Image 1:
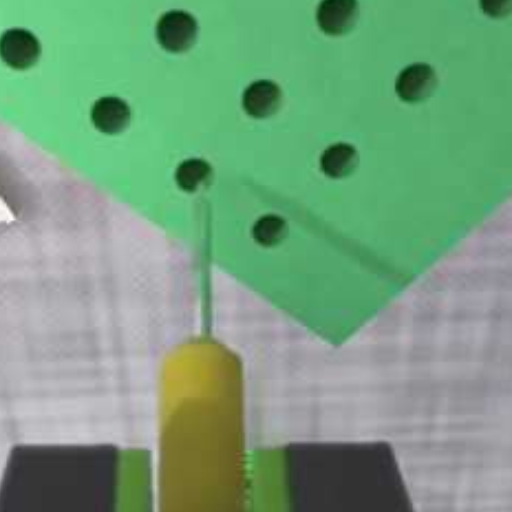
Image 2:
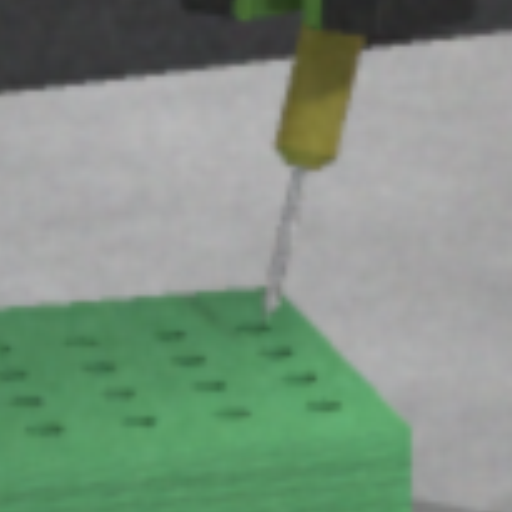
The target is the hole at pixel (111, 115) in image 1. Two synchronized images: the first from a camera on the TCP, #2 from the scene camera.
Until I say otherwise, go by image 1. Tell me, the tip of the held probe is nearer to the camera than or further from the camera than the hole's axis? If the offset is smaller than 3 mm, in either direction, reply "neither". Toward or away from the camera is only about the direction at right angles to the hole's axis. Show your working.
Image 1: tip at (200, 183), hole at (111, 115)
Image 2: tip at (265, 324), hole at (299, 378)
Let g be the gap along the axis, d the offset away from image 1's camera, and s the offset to the right in image 1
s ≈ 9.1 mm
In image 1 it looks 5.1 mm out along the axis: 0.43 g + 0.9 d - 0.1 s = 5.1
In image 2 it looks 6.3 mm out along the axis: 0.96 g + 0.23 d + 0.19 s = 6.3
Solving: g = 3.6 mm, d = 5.0 mm
=> Further
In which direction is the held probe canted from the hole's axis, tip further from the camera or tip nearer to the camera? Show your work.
If it were straight, the held probe would be seen about 29° from end-on
It's seen about 51° from end-on
Its rear end leans 51 - 29 = 22° further from the camera, so its tip points nearer to the camera
=> Nearer
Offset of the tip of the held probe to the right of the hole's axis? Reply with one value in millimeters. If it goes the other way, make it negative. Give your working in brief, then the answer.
Tip at (200, 183), hole at (111, 115)
Gap along the axis ≈ 3.6 mm
Pushed straight in, it lands at (200, 165)
Its miss has a component of 90.8 px to the right
Scale that way ≈ 10.0 px/mm
Offset = 90.8 / 10.0 = 9.1 mm
=> +9.1
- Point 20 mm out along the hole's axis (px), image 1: (98, 222)
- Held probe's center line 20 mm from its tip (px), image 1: (201, 359)
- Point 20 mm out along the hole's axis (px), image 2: (297, 208)
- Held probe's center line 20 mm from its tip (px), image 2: (304, 156)
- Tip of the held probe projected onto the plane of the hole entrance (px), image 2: (265, 354)
